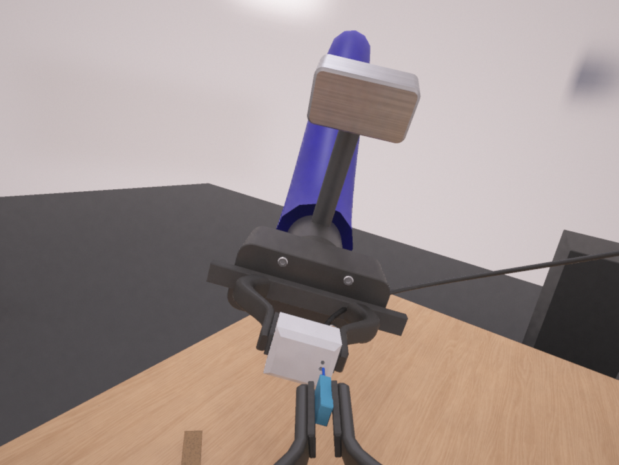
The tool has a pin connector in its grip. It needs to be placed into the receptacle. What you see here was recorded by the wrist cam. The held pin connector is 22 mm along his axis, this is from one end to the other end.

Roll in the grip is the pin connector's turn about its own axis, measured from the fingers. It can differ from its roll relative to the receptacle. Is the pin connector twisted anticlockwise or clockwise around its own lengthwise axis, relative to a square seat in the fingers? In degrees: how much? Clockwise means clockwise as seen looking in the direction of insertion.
Clockwise, 19°
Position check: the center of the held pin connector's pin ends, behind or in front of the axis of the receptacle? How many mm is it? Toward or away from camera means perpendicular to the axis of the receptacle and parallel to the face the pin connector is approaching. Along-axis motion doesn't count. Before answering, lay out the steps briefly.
Tip at [322, 372], receptacle at [321, 365]
Gap along the axis ≈ 10.9 mm
Pushed straight in, it lands at [321, 356]
Its miss has a component of 9.9 px toward the viewer
Scale that way ≈ 2.63 px/mm
Offset = 9.9 / 2.63 = 3.8 mm
Final answer: In front, 3.8 mm
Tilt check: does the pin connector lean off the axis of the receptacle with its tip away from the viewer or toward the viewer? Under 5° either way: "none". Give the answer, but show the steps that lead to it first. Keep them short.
If it were straight, the pin connector would be seen about 29° from end-on
It's seen about 30° from end-on
Its rear end leans 30 - 29 = 1° away from the viewer, so its tip points toward the viewer
Final answer: none
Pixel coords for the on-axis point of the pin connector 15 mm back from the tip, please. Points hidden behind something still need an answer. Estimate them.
[323, 399]
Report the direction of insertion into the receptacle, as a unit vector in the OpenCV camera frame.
[0.01, -0.16, 0.99]
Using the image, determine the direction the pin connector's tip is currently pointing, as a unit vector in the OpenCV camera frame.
[0.01, -0.17, 0.99]
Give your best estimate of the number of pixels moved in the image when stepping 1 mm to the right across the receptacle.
2.8
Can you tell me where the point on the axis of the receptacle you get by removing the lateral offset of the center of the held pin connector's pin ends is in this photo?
[322, 382]
